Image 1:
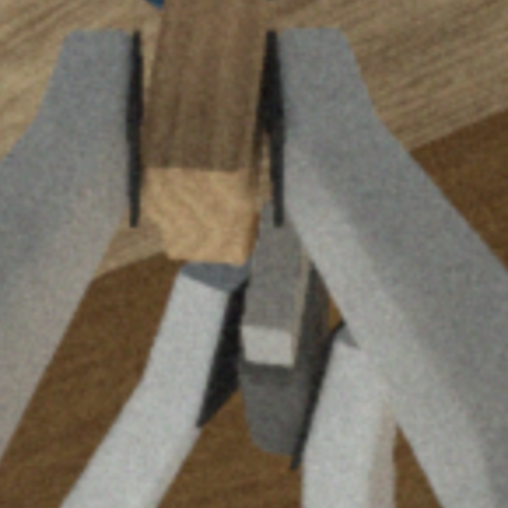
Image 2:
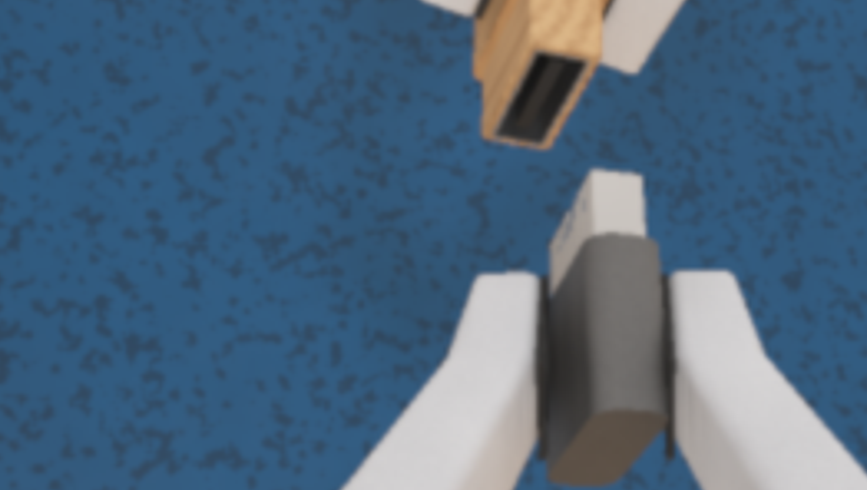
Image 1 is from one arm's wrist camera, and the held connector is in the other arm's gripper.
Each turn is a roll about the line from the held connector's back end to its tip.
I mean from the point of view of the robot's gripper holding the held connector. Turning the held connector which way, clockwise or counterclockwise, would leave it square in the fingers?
Counterclockwise
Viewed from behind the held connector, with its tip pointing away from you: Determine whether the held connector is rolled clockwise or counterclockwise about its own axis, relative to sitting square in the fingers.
Clockwise
